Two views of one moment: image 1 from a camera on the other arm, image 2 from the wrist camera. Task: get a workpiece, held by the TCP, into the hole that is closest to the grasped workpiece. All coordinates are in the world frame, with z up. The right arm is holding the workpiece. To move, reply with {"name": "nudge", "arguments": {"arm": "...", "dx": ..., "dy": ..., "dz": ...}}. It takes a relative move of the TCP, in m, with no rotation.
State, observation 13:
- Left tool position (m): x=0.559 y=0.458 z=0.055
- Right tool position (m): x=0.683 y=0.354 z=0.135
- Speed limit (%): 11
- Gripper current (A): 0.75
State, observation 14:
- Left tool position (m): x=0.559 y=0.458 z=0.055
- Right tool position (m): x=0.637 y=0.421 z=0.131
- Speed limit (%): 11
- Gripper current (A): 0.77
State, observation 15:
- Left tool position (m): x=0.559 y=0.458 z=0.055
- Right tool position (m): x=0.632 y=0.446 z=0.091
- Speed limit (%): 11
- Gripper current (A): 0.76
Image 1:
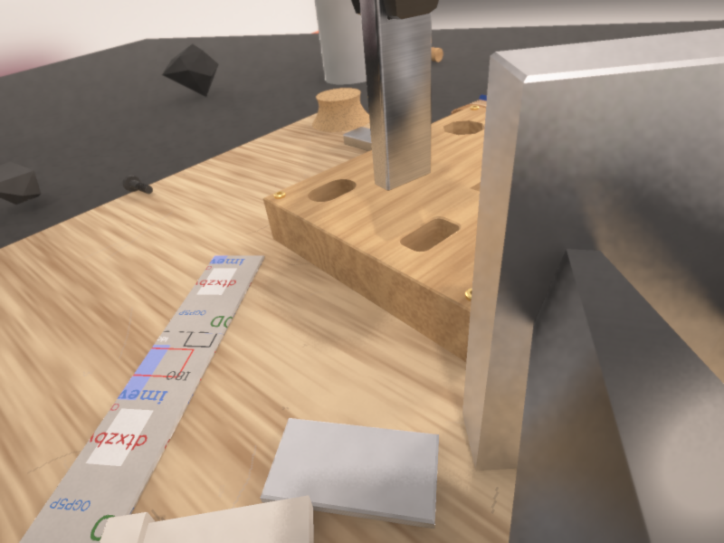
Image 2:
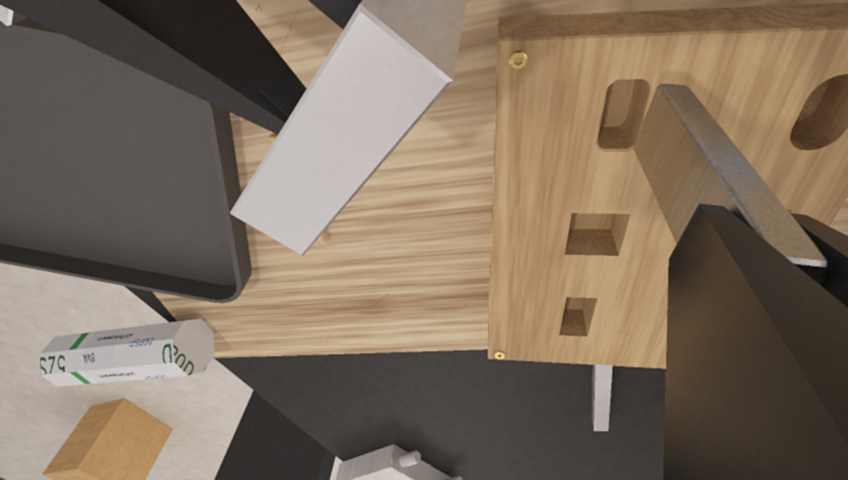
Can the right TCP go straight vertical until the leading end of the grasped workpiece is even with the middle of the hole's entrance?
{"name": "nudge", "arguments": {"arm": "right", "dx": 0.000, "dy": 0.000, "dz": -0.025}}
